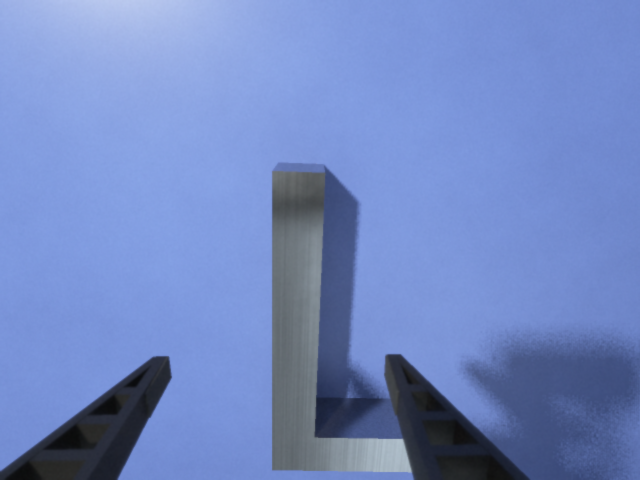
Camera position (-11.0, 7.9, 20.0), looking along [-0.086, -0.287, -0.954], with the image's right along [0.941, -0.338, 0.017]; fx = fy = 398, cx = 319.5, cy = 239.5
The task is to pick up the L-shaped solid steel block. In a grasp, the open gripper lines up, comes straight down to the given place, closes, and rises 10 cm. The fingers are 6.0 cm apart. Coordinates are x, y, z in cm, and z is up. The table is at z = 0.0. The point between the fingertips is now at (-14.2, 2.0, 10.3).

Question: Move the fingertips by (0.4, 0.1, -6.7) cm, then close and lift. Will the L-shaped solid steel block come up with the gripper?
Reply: No

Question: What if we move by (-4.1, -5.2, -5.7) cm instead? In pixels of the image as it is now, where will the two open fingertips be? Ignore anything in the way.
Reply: (181, 410) and (310, 408)

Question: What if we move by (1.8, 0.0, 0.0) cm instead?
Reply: (230, 347) and (446, 345)

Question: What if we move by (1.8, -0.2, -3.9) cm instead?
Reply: (253, 291) and (414, 290)

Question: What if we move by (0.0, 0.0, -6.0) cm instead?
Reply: (218, 281) and (360, 280)

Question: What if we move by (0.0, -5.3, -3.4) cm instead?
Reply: (259, 423) and (408, 421)

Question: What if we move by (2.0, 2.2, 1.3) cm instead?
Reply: (186, 299) and (449, 297)

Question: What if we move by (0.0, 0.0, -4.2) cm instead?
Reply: (208, 299) and (365, 298)

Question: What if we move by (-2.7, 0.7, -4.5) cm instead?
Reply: (139, 302) and (293, 301)
